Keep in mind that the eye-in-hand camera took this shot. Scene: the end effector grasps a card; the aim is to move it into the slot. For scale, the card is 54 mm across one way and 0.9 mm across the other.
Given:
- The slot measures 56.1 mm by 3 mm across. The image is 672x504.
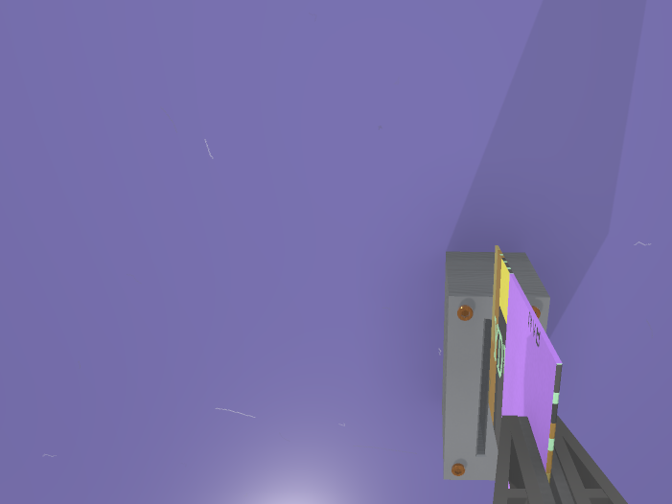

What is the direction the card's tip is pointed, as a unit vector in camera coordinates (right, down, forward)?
[0.00, -0.38, 0.92]

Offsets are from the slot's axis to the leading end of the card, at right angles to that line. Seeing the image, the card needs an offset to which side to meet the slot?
The left

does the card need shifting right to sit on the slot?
no

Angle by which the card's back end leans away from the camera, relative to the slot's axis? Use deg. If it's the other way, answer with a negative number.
-3

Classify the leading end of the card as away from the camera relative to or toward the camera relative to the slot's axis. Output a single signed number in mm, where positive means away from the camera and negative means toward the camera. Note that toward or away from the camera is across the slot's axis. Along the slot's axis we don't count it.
-26.2

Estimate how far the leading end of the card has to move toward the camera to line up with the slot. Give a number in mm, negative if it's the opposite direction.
-26.2

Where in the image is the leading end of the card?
[492, 327]

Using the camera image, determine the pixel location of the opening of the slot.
[485, 392]

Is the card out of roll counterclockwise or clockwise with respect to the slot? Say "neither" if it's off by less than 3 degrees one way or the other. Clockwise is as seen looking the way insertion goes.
neither
